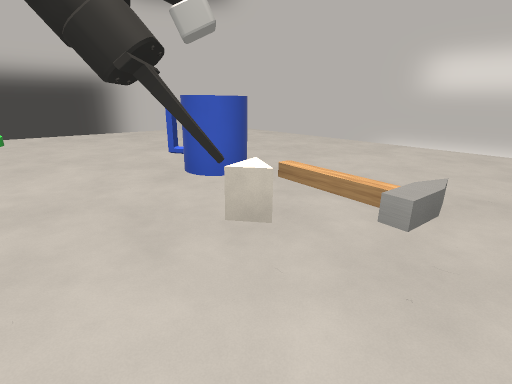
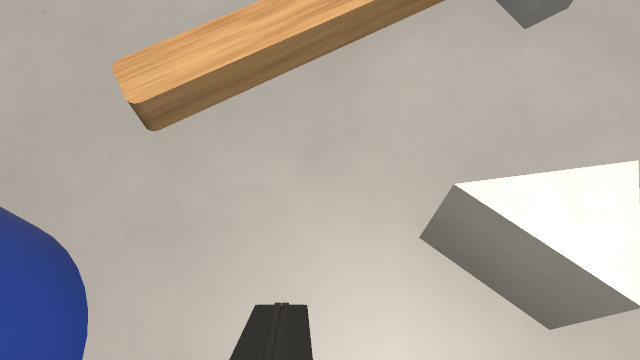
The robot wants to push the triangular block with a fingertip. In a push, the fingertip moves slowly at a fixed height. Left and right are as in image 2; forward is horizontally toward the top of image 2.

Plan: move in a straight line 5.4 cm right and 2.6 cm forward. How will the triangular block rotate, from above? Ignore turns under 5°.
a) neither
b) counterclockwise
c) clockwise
c
